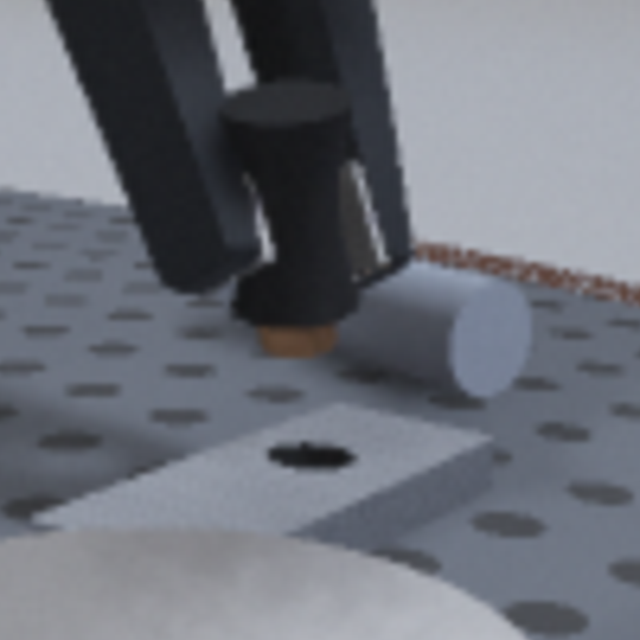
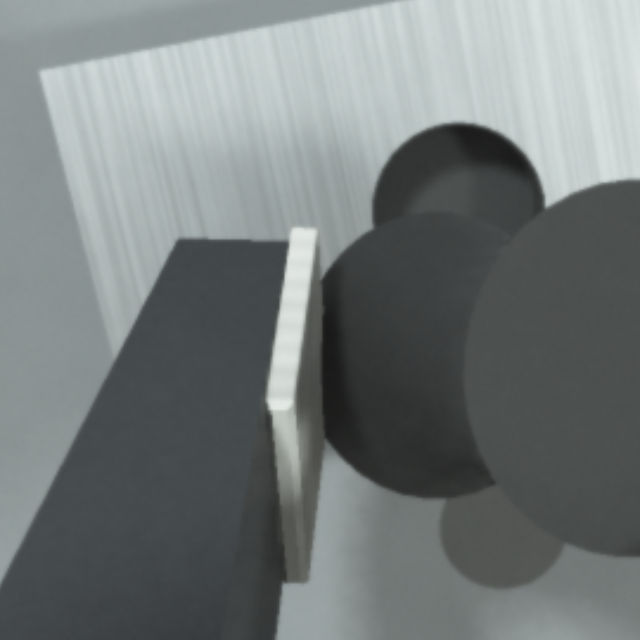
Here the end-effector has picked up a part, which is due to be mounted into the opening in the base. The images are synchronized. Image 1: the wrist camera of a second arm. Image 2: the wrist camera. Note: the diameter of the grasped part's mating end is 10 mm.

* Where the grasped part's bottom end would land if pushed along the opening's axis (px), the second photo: (393, 324)
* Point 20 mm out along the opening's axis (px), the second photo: (497, 243)
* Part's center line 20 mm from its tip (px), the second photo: (535, 363)
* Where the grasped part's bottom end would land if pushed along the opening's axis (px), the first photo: (294, 437)
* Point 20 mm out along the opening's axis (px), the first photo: (317, 297)
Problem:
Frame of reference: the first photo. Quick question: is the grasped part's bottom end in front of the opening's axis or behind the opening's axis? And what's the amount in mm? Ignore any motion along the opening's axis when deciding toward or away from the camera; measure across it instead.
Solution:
8.1 mm behind
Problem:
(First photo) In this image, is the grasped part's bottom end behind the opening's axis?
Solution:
Yes
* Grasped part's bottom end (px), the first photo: (298, 340)
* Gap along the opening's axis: 12.7 mm
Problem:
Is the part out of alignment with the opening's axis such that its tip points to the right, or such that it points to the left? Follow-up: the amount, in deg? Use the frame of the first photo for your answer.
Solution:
4 degrees right
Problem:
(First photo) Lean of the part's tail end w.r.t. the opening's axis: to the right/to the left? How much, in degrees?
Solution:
4 degrees left
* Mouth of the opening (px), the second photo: (459, 212)
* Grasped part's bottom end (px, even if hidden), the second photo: (408, 355)
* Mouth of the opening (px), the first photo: (311, 456)
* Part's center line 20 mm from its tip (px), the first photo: (290, 194)
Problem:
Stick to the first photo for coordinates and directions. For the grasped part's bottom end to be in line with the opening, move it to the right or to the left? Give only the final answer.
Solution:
Right
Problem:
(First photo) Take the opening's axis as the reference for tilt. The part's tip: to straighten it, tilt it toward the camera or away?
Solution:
Toward, by 15°.
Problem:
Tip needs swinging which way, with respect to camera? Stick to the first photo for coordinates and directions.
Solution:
Toward the camera.
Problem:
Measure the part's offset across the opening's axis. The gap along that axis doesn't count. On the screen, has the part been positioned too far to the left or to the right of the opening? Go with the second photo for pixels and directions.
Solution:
It has been positioned too far to the left.
